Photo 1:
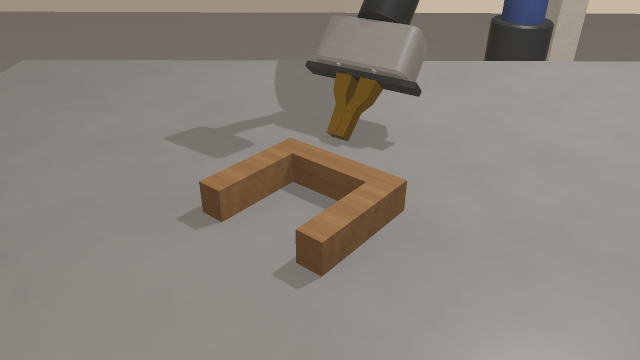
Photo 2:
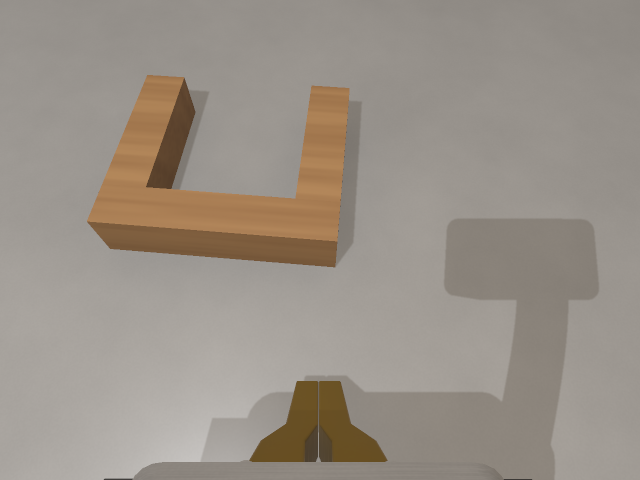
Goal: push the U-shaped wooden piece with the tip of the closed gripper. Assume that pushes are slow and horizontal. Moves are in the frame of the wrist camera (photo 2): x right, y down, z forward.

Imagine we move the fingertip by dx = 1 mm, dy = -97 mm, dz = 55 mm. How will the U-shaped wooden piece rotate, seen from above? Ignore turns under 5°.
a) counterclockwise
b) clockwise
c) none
a
